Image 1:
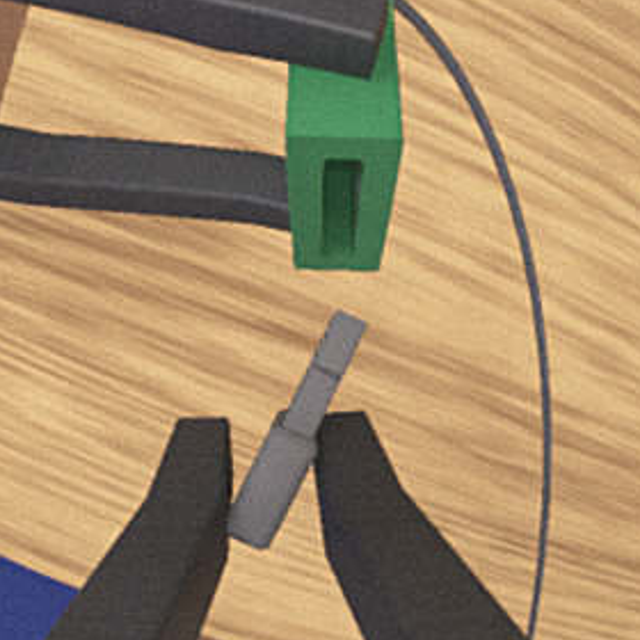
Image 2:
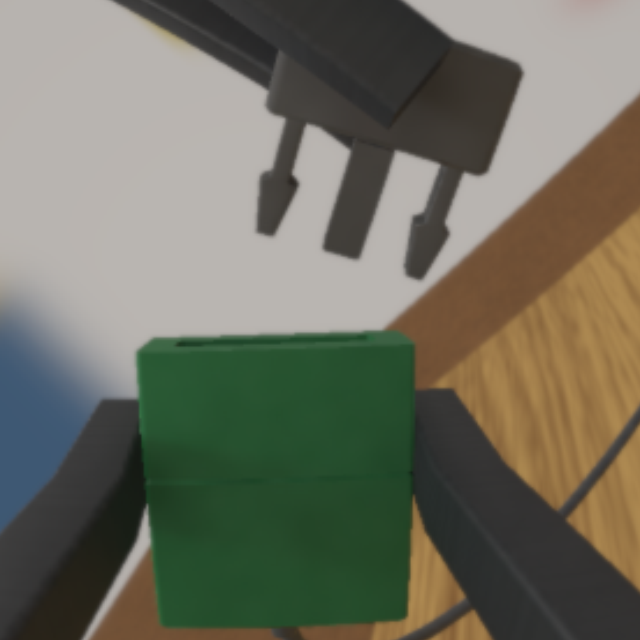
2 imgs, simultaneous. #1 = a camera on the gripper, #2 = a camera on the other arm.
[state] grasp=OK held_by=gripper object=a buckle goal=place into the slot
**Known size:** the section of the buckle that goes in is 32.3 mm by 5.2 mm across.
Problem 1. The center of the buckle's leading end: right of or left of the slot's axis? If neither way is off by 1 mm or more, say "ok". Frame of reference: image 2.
Right

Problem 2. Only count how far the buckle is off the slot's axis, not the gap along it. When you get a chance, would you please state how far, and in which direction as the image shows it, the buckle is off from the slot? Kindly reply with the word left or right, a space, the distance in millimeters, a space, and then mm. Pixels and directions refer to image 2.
right 11.3 mm

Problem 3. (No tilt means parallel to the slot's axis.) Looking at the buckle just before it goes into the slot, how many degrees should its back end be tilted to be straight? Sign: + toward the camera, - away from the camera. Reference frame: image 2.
-24°

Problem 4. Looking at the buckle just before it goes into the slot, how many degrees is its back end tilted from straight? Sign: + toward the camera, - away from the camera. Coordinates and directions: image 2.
+24°
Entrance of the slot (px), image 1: [340, 215]
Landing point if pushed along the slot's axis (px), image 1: [348, 246]
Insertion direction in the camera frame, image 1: [0.07, -0.93, 0.35]
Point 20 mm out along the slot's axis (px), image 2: [271, 220]
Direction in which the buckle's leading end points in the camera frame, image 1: [0.43, -0.90, 0.02]
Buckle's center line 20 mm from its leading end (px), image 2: [376, 140]

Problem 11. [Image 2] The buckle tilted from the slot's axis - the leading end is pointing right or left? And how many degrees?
Left, 17°

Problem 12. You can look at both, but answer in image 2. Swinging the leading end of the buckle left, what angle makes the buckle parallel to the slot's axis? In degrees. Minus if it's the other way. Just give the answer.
-17
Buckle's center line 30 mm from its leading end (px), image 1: [273, 473]
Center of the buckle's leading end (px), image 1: [347, 320]
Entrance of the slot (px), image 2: [275, 341]
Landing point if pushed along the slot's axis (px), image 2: [342, 337]
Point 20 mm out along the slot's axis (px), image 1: [338, 326]

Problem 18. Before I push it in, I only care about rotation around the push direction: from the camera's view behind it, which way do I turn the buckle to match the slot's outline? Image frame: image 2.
Counterclockwise

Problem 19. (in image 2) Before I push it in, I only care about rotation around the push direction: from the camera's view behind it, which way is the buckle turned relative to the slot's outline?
Clockwise

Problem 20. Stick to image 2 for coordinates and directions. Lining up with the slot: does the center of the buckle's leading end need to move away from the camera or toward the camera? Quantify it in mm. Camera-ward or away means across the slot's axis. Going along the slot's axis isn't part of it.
Toward, 2.4 mm

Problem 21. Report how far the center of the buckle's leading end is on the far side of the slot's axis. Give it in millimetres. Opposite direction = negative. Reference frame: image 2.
2.4
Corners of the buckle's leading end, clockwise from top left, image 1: [338, 308], [368, 323], [354, 330], [330, 319]
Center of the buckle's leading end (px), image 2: [340, 250]

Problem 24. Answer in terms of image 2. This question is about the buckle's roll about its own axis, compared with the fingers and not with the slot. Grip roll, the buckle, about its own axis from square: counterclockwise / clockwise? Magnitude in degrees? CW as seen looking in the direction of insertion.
Counterclockwise, 3°
